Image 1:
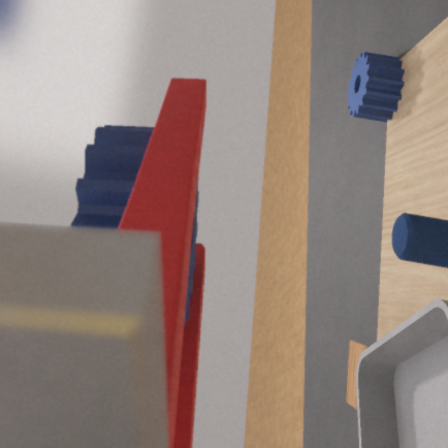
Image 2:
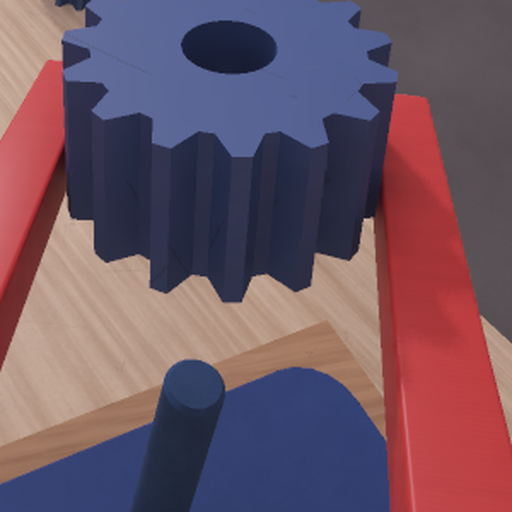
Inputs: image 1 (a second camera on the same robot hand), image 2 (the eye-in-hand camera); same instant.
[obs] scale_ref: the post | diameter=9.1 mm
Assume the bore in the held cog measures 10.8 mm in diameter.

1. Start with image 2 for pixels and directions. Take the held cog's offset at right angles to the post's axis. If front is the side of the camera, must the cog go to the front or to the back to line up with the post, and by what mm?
To the back, 2.4 mm.

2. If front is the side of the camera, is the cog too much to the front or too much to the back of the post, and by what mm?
Too much to the front, 2.4 mm.

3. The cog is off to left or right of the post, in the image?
Left

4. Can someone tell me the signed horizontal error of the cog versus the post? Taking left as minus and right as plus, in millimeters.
-3.9 mm

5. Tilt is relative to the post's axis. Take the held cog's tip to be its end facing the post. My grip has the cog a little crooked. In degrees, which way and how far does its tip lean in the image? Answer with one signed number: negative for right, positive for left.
-9°
